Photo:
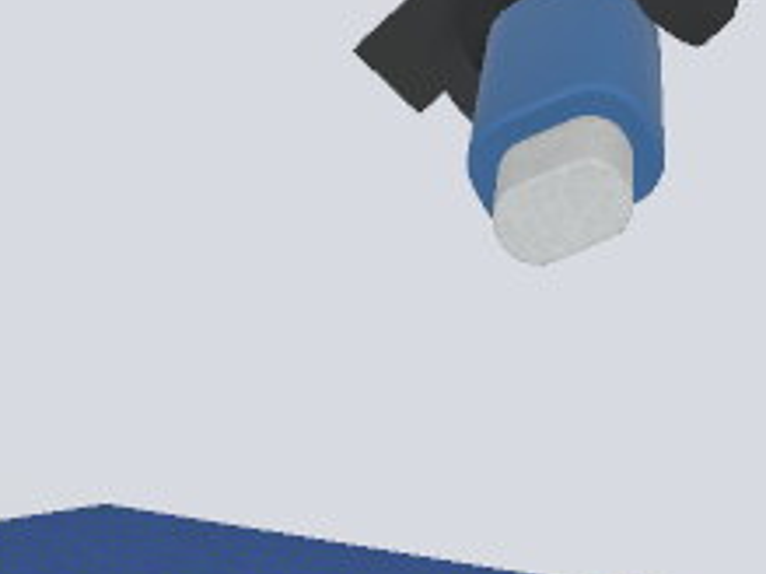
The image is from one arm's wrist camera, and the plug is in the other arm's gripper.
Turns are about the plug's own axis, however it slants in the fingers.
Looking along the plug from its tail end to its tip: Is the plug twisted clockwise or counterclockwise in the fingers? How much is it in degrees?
20° counterclockwise
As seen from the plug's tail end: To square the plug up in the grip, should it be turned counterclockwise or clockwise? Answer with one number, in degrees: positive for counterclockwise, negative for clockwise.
-20
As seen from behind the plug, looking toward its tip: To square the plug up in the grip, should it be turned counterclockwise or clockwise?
Clockwise
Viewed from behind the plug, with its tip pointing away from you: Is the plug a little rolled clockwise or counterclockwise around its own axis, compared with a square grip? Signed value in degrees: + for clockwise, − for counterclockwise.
-20
